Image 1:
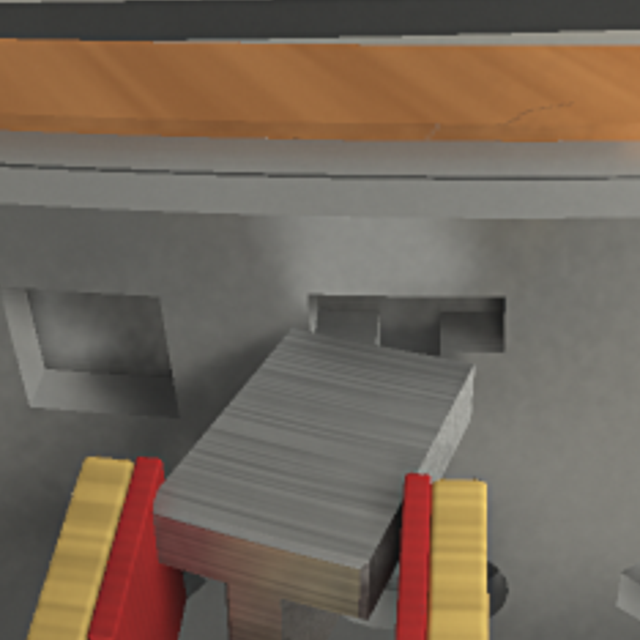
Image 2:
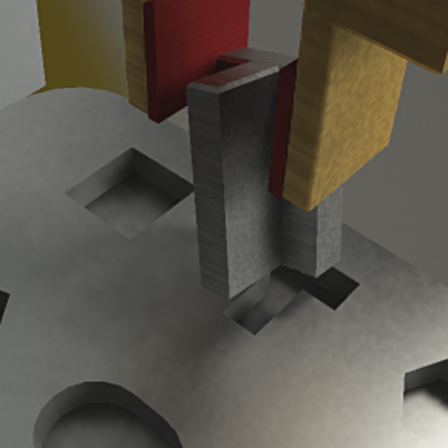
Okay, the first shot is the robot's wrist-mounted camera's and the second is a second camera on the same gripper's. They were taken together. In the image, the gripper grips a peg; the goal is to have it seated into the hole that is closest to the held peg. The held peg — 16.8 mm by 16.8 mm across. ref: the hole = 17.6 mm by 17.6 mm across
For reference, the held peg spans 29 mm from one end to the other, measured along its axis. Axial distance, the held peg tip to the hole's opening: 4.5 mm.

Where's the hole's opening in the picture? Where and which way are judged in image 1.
(408, 368)

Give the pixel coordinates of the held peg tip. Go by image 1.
(381, 420)

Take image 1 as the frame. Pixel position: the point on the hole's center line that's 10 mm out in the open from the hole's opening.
(403, 445)

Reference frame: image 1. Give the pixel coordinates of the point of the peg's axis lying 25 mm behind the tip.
(274, 590)

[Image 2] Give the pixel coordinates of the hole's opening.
(277, 287)

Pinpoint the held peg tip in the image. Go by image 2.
(256, 268)

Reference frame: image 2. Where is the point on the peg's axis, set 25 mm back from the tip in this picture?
(250, 96)

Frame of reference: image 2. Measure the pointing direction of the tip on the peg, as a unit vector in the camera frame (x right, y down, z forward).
[0.07, 0.85, 0.53]

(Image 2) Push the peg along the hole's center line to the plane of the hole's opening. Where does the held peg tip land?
(254, 288)

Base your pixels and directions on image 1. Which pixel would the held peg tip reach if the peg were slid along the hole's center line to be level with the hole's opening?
(383, 387)

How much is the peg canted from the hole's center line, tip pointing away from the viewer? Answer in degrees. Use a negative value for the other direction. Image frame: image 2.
-17.3

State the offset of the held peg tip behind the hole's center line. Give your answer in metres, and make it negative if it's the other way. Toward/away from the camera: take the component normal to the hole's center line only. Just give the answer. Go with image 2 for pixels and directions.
-0.0008

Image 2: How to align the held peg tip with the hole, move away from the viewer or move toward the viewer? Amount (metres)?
away, 0.0008 m

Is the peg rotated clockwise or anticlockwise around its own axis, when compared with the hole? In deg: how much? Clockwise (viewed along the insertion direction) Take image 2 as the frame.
clockwise, 1.3 deg

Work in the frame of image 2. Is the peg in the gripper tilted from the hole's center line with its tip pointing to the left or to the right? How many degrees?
right, 6.7 deg

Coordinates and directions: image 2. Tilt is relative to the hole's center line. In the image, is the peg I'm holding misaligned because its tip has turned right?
Yes

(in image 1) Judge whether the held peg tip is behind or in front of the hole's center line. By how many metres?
behind, 0.0026 m

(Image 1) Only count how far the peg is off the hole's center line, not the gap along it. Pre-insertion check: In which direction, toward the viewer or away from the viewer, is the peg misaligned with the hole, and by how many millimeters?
Away from the viewer, 2.6 mm

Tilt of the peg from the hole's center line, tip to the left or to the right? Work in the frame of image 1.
right

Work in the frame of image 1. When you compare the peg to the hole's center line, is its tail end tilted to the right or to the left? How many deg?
left, 15.9 deg
